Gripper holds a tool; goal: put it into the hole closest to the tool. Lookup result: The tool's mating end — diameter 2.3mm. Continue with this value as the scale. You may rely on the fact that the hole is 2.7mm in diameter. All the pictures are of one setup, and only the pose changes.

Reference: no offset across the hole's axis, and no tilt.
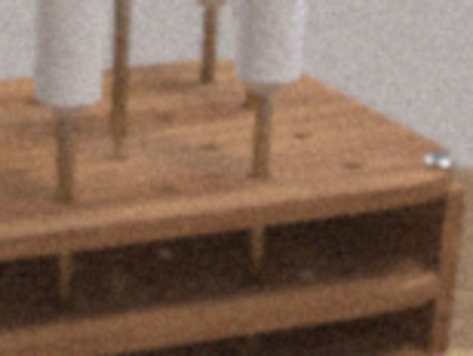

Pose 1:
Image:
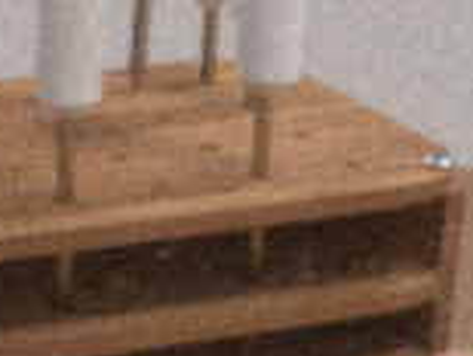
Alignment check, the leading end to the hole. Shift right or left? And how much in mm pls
2 mm left
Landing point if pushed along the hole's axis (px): (132, 159)
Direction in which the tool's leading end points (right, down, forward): [-0.07, 0.89, 0.46]

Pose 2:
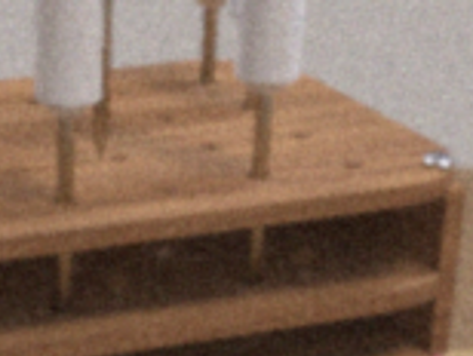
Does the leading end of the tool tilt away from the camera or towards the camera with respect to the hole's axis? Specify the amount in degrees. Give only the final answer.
0 deg
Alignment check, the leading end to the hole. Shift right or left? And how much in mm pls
2 mm right
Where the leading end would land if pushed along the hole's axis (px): (100, 161)
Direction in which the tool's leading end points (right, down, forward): [-0.02, 0.85, 0.52]

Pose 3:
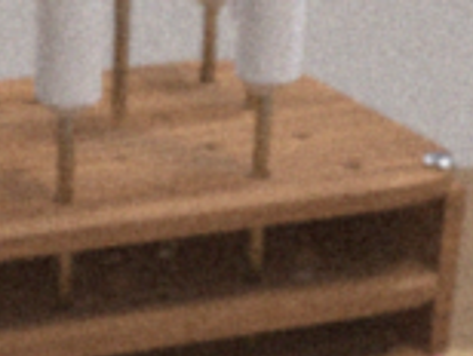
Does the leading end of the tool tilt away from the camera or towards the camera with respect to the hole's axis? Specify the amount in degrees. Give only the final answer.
0 deg
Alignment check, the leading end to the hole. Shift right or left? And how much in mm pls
0 mm
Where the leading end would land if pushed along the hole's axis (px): (117, 156)
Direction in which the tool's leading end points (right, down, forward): [-0.02, 0.85, 0.52]

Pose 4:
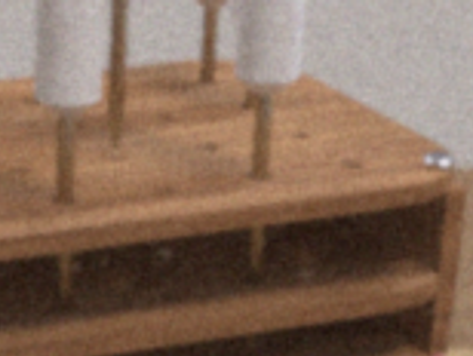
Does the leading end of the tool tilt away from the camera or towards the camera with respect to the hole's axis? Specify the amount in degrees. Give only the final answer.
0 deg
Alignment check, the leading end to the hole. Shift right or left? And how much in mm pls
0 mm
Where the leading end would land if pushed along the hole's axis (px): (114, 154)
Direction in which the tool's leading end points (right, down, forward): [-0.02, 0.85, 0.52]

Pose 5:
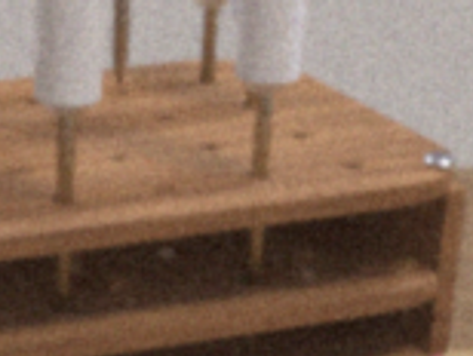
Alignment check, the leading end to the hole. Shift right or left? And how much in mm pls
0 mm
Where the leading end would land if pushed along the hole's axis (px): (116, 157)
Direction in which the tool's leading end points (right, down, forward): [-0.02, 0.85, 0.52]

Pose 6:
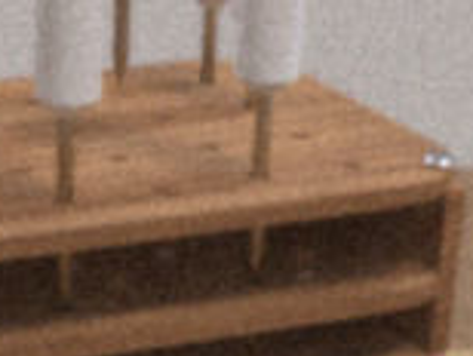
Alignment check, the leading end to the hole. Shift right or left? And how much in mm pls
0 mm
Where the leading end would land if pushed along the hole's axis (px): (117, 157)
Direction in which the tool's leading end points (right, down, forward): [-0.02, 0.85, 0.52]

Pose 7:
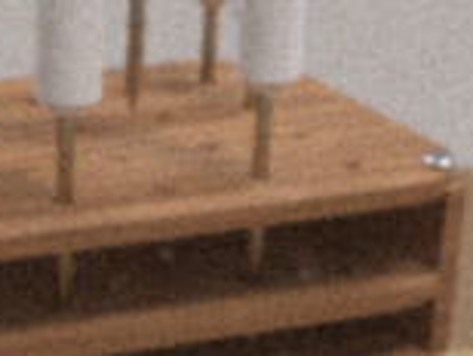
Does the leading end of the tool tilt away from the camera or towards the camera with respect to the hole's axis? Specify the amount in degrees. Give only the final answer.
2 deg away
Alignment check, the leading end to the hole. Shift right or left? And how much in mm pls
2 mm left
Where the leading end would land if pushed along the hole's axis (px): (130, 163)
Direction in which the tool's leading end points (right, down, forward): [-0.03, 0.83, 0.56]
